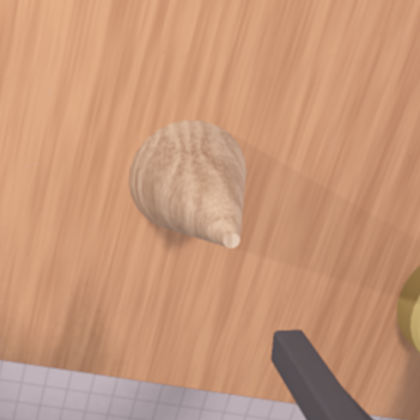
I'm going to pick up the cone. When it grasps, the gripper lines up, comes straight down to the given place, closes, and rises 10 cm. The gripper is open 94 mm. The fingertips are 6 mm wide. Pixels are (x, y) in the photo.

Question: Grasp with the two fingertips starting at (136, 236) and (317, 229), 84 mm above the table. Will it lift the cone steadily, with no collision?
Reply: Yes
